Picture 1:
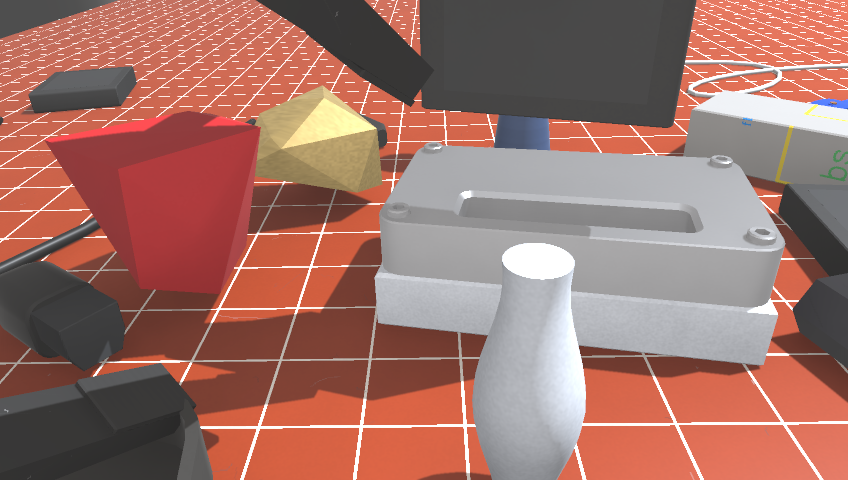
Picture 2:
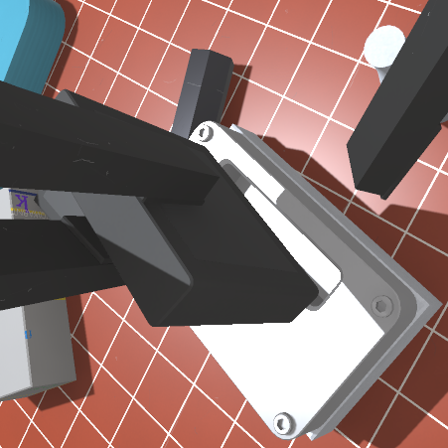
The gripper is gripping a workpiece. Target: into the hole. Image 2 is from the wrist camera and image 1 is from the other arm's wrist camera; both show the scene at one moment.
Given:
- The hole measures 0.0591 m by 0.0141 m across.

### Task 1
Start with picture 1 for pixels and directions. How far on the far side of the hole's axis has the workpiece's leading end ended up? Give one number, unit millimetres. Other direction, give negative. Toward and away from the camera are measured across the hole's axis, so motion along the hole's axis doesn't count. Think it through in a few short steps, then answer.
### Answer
Picture 1: leading end at (543, 110), hole at (573, 210)
Picture 2: leading end at (243, 227), hole at (266, 229)
Let g be the gap along the axis, d the offset away from picture 1's camera, and s the offset to the right in picture 1
s ≈ -9.3 mm
In picture 1 it looks 22.9 mm out along the axis: 0.9 g + 0.43 d + 0.01 s = 22.9
In picture 2 it looks 0.6 mm across the axis (down is positive): 0.86 d - 0.51 s = 0.6
Solving: g = 27.8 mm, d = -4.8 mm
So: -4.8

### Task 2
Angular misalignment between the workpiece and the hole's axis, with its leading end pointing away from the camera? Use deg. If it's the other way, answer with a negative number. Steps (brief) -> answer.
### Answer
Leading end at (543, 110)
20 mm back along its center line: (549, 22)
If it were straight, that would be at (548, 21)
The difference has a component of 0.3 px toward the camera
At about 0.82 px/mm, that's 0.3 / 0.82 = 0.4 mm
Its back end leans asin(0.4 / 20) = 1° that way, so its leading end points away from the camera
So: 1

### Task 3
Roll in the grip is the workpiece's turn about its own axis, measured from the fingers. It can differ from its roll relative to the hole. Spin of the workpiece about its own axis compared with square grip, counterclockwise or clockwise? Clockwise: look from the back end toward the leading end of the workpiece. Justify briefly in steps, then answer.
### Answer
Across its leading end, its midline runs from (427, 101) to (672, 119)
Square in the fingers, that would run from (424, 104) to (671, 115)
So it's rolled about 5° clockwise
So: Clockwise

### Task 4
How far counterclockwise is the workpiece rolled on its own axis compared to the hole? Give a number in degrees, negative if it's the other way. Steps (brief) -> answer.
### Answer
Across its leading end, its midline runs from (427, 101) to (672, 119)
Matched to the hole, that would run from (424, 104) to (671, 115)
So it's rolled about 6° clockwise
So: -6

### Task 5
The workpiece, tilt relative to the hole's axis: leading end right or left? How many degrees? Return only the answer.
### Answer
Left, 1 deg

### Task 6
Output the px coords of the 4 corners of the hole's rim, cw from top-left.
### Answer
(465, 191), (689, 206), (699, 231), (456, 214)

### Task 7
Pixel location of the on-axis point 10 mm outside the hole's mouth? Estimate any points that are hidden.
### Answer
(576, 174)

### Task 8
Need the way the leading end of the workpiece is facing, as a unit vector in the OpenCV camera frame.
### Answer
[0.03, 0.87, 0.49]

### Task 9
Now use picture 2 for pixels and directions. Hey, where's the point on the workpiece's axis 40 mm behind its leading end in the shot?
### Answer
(136, 202)

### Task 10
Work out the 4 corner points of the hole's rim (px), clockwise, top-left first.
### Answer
(224, 159), (342, 275), (313, 310), (201, 191)

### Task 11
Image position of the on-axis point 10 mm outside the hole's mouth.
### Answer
(248, 226)

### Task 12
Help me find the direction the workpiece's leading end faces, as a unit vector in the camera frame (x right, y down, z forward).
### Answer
[0.49, 0.17, 0.86]

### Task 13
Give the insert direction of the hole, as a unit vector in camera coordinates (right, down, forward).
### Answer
[0.49, 0.14, 0.86]

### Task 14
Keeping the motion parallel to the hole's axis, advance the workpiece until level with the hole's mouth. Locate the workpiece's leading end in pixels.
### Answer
(293, 237)

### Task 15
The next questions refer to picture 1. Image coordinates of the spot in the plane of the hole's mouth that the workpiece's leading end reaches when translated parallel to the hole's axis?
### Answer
(535, 215)

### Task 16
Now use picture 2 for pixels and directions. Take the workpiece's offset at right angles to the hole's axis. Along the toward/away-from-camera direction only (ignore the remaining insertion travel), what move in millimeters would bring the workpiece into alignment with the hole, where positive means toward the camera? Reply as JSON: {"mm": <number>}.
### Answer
{"mm": -10.5}

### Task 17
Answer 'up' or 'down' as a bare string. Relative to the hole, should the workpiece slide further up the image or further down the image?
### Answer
up

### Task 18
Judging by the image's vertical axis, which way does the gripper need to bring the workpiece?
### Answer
Up
